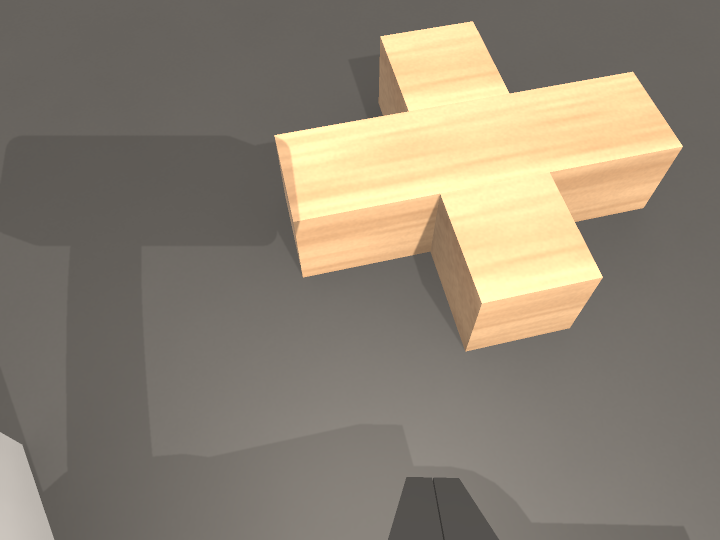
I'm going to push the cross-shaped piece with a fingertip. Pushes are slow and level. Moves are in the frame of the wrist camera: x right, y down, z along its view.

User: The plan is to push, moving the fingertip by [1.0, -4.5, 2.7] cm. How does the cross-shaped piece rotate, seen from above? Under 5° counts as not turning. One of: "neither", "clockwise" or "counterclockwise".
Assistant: counterclockwise
